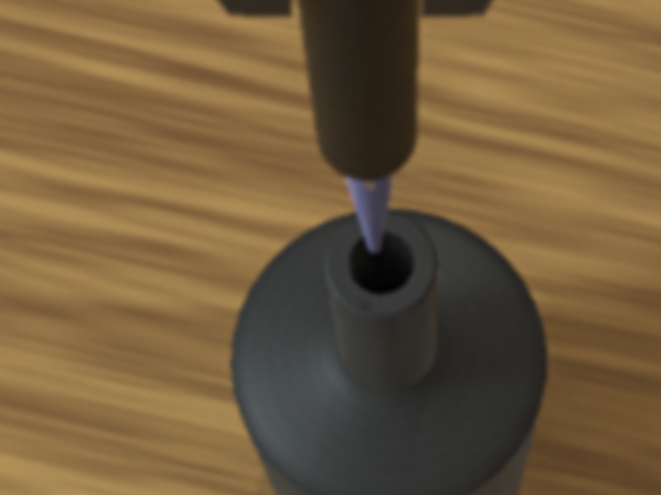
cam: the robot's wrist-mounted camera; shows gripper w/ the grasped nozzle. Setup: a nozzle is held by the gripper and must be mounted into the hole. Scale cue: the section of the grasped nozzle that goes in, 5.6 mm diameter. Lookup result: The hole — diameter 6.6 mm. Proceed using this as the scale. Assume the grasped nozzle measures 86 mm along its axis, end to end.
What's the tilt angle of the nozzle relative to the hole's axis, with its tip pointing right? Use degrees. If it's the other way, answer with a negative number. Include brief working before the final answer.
Tip at (374, 246)
50 mm back along its center line: (360, 39)
If it were straight, that would be at (354, 28)
The difference has a component of 5.5 px right
At about 14.09 px/mm, that's 5.5 / 14.09 = 0.4 mm
Its top leans asin(0.4 / 50) = 0° that way
So: 0
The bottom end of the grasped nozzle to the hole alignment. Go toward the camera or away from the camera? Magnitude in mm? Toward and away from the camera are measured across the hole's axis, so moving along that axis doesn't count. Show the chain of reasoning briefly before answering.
Tip at (374, 246), hole at (381, 262)
Gap along the axis ≈ 3.8 mm
Pushed straight in, it lands at (375, 258)
Its miss has a component of 4.6 px away from the camera
Scale that way ≈ 9.67 px/mm
Offset = 4.6 / 9.67 = 0.5 mm
So: 0.5 mm toward
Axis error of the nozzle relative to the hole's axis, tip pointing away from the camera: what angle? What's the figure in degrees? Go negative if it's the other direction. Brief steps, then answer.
Tip at (374, 246)
50 mm back along its center line: (360, 39)
If it were straight, that would be at (354, 28)
The difference has a component of 11.9 px toward the camera
At about 13.21 px/mm, that's 11.9 / 13.21 = 0.9 mm
Its top leans asin(0.9 / 50) = 1° that way, so its tip points away from the camera
So: 1
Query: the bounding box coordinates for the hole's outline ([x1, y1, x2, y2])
[348, 231, 414, 294]
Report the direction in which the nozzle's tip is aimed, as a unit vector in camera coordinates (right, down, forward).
[-0.02, 0.17, 0.99]
